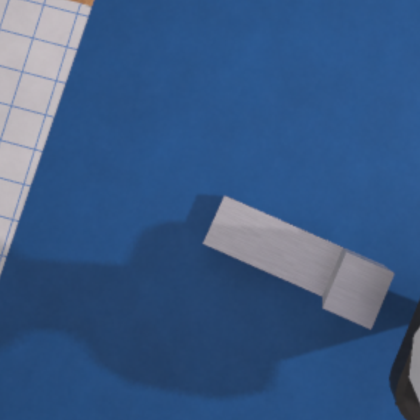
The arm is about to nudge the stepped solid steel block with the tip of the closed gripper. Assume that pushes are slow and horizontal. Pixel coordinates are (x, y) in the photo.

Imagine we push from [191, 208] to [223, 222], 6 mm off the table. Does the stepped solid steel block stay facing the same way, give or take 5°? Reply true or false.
true
